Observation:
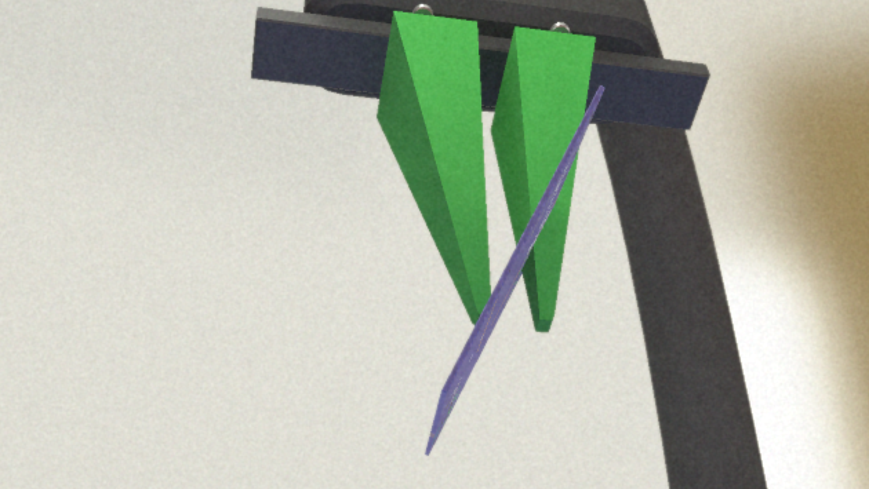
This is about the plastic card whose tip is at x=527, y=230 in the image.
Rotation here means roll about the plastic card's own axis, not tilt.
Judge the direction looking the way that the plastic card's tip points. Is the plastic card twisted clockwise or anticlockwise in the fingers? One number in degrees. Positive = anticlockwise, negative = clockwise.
+24
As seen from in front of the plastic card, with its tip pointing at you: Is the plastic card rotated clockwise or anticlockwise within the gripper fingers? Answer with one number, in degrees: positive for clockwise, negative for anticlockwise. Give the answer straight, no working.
+24
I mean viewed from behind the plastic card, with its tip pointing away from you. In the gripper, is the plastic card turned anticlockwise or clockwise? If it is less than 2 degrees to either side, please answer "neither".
anticlockwise
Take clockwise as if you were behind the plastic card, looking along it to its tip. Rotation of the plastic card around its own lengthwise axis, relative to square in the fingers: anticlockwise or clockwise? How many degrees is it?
24 degrees anticlockwise
